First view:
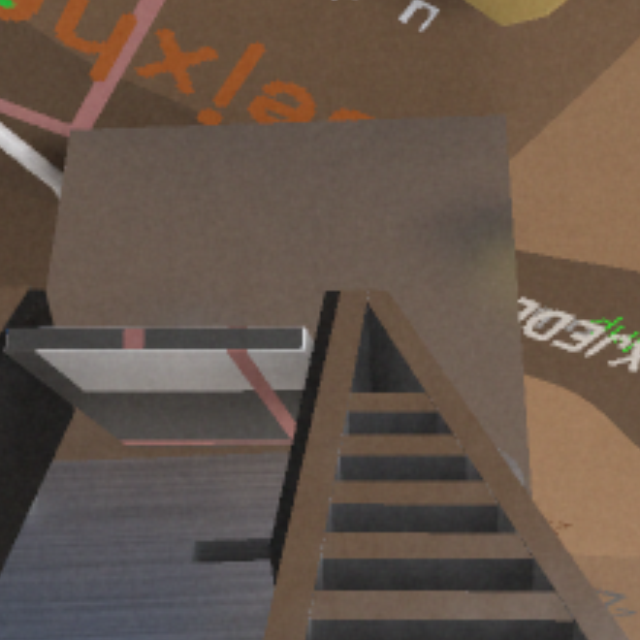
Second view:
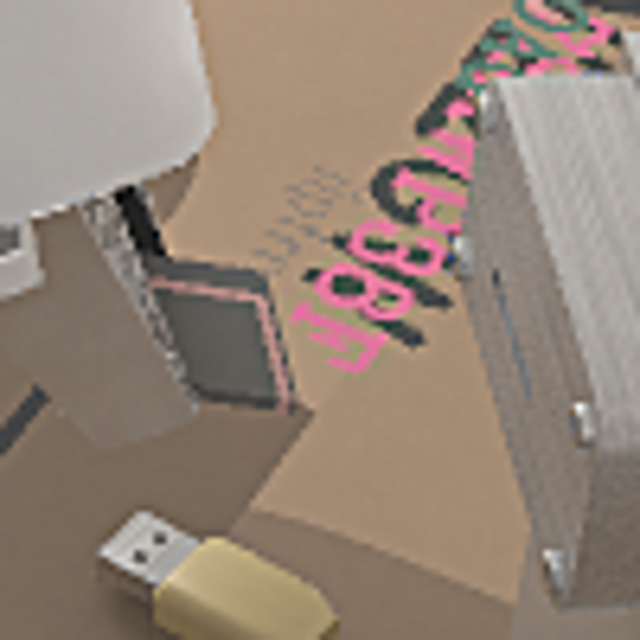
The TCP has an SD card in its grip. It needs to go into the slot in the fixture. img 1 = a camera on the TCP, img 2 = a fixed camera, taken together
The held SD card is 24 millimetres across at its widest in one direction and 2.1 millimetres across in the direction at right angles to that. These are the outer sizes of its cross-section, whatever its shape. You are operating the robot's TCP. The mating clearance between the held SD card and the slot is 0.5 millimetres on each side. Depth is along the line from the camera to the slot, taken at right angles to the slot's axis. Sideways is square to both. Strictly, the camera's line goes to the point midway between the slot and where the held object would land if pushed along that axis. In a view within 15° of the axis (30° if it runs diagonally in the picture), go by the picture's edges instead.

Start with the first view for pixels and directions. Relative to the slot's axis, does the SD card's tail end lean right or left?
Left
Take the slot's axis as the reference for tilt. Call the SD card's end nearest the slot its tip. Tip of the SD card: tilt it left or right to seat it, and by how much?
Left by 6.6°
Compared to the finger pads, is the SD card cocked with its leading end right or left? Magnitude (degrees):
Right, 1.1°
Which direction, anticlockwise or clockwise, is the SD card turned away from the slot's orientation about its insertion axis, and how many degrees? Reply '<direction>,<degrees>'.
clockwise,3.1
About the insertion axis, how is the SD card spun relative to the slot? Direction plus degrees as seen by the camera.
CW 3.1°
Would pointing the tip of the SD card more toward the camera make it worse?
No
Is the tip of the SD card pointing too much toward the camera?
No
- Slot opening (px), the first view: (290, 548)
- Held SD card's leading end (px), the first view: (241, 436)
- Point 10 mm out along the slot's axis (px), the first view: (278, 514)
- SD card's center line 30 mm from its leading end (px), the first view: (161, 346)
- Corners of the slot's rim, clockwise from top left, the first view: (192, 541), (388, 532), (389, 554), (191, 563)
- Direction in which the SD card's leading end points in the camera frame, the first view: [0.02, 0.24, 0.97]
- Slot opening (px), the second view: (512, 335)
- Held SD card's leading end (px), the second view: (279, 341)
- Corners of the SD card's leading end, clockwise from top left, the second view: (265, 271), (298, 402), (292, 413), (260, 283)
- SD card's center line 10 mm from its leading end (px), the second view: (207, 331)
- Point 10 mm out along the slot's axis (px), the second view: (436, 337)
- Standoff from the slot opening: 31.0 mm
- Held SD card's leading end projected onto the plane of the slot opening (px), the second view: (514, 334)
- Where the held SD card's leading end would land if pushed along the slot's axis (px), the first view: (285, 553)
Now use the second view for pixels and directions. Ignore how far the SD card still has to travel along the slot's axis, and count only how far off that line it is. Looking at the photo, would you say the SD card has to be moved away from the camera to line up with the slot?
Yes
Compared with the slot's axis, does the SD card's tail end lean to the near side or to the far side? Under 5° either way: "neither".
Near side
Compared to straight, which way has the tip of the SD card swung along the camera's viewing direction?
Away from the camera
